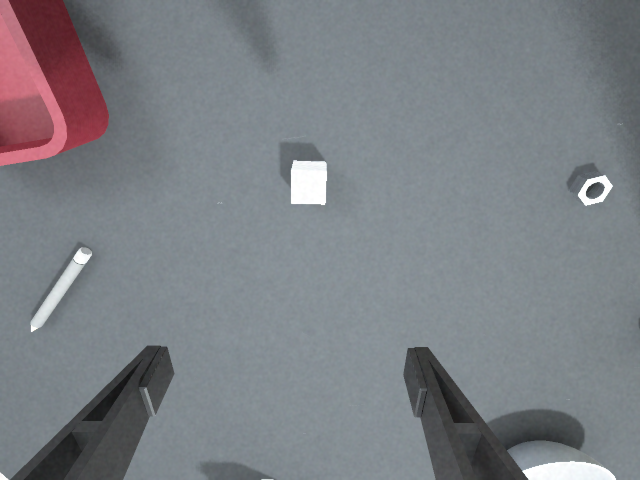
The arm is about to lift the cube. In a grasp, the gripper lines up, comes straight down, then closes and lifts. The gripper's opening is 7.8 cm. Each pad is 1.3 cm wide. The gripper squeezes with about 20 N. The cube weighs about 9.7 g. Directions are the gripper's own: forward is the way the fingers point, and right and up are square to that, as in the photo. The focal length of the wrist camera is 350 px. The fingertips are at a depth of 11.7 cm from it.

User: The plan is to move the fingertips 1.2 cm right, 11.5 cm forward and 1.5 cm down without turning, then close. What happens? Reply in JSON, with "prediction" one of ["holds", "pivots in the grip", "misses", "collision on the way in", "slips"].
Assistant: {"prediction": "misses"}

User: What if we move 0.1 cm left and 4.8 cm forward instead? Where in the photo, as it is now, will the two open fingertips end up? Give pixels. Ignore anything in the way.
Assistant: (209, 278) and (380, 279)

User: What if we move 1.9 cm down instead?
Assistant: (181, 398) and (398, 399)

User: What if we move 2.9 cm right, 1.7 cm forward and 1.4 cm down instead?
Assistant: (268, 352) and (465, 353)

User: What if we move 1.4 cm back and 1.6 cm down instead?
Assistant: (164, 429) and (407, 430)

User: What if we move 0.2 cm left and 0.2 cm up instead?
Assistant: (162, 354) and (398, 355)

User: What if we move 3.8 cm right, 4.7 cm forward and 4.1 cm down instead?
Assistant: (296, 347) and (450, 348)

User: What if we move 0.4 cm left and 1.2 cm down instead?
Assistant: (166, 384) and (388, 386)

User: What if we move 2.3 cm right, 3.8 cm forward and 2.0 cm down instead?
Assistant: (261, 327) and (432, 327)
